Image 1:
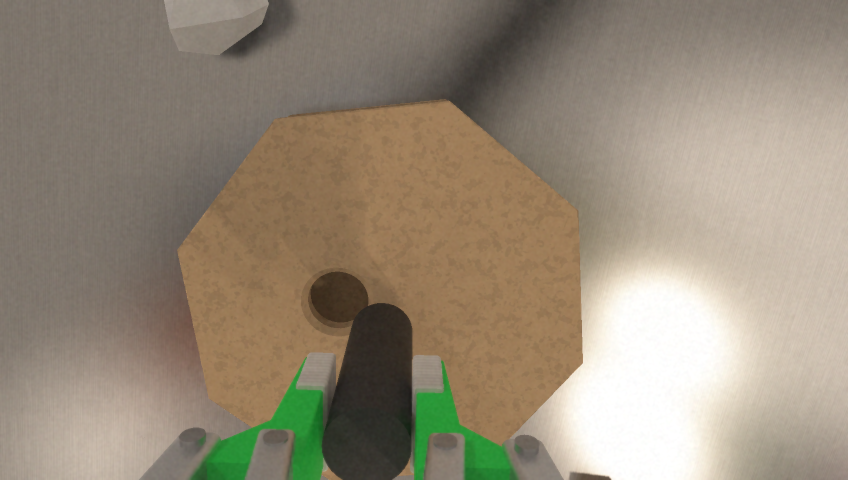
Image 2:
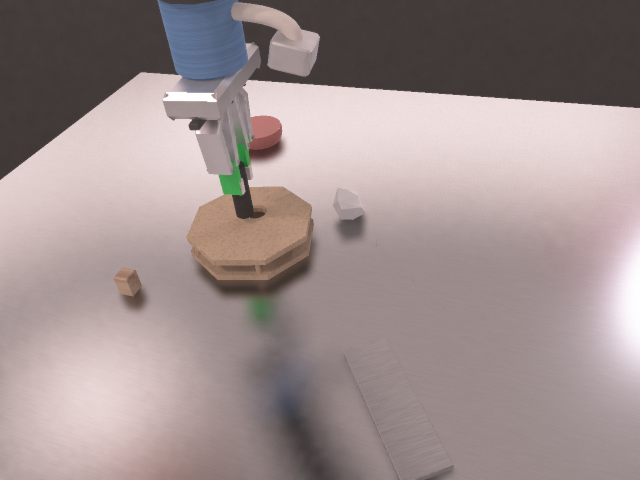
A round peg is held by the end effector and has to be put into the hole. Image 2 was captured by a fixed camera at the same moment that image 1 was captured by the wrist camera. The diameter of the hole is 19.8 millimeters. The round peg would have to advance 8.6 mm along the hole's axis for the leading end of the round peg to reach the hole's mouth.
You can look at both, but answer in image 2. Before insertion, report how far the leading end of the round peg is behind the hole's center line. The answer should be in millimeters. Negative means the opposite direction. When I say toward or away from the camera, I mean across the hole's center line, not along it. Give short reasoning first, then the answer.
Image 2: tip at (245, 213), hole at (256, 211)
Image 1: tip at (381, 331), hole at (337, 302)
Let g be the gap along the axis, d the offset away from image 2's camera, and s the offset to the right in image 2
s ≈ -11.7 mm
In image 2 it looks 0.5 mm out along the axis: 0.81 g + 0.58 d + 0.01 s = 0.5
In image 1 it looks 16.0 mm across the axis (right is positive): -0.73 d - 0.69 s = 16.0
Solving: g = 8.5 mm, d = -10.9 mm
Final answer: -10.9

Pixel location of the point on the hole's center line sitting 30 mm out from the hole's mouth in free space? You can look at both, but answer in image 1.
(323, 342)

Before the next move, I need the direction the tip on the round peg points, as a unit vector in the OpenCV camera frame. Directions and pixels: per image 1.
[-0.01, -0.25, 0.97]

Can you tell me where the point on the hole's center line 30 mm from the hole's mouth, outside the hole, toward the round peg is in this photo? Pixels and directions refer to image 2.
(251, 189)

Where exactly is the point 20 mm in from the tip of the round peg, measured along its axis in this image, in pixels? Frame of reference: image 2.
(242, 198)

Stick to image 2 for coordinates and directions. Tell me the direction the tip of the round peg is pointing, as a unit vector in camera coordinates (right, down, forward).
[0.09, 0.77, 0.63]

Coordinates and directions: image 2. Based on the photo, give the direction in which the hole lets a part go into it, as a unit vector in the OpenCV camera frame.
[0.09, 0.77, 0.63]

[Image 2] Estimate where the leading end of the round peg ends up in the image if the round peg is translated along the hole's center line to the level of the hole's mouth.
(246, 219)

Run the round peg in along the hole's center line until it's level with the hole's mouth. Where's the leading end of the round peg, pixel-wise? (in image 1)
(383, 320)

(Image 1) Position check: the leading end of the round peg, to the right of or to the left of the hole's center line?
Right

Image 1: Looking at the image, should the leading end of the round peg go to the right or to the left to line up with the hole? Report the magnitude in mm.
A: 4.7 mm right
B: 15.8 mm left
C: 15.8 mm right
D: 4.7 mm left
B

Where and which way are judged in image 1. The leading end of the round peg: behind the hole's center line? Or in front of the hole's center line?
Behind

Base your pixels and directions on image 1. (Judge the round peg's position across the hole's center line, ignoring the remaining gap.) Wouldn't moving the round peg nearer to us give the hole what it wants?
Yes
